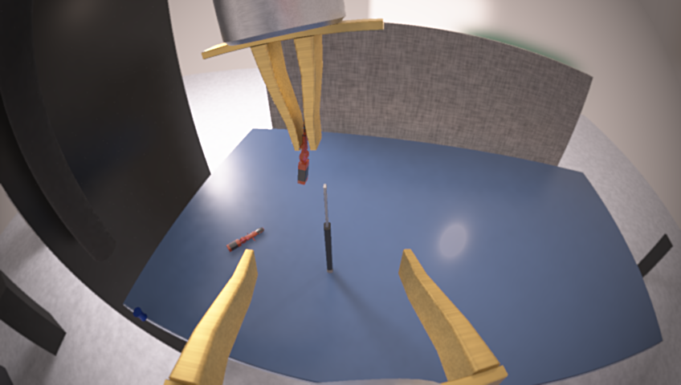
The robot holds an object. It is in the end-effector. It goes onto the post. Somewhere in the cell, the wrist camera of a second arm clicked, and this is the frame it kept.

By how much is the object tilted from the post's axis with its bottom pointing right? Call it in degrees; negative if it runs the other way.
-8

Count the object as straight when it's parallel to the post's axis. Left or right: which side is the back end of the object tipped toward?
Right

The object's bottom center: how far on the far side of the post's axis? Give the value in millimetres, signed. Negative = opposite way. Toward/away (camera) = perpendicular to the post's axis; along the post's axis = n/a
-3

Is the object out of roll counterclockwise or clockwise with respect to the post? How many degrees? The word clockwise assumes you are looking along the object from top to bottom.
Can't tell exactly from this view: probably between 42° clockwise and 8° clockwise. I'd look again from closer, or from another side.

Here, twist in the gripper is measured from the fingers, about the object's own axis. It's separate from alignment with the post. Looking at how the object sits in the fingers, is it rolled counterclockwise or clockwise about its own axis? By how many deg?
Hard to tell from this view: probably between 13° clockwise and 21° counterclockwise. A closer look or another angle would help.
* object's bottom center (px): (302,181)
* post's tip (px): (324,185)
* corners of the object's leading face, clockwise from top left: (300,176), (308,178), (304,185), (297,183)
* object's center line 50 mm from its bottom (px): (305,132)
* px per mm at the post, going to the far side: 0.7
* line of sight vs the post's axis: 50°
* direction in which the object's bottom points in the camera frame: [-0.13, 0.75, 0.65]
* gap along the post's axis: 11 mm
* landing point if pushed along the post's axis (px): (303,189)
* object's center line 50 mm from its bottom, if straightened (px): (297,132)
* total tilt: 8°
